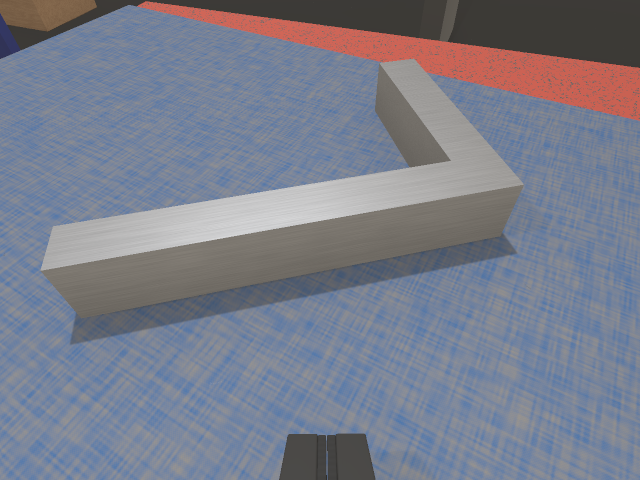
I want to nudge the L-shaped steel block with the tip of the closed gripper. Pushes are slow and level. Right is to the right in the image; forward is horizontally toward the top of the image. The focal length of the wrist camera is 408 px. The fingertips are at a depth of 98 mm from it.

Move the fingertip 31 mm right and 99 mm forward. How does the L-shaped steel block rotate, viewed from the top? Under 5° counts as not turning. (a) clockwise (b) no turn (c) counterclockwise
c

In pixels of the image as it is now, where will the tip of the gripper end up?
(401, 189)

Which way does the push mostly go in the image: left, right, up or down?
up

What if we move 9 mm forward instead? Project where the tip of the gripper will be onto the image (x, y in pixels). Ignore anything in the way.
(326, 426)

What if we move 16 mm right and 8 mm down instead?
(389, 473)
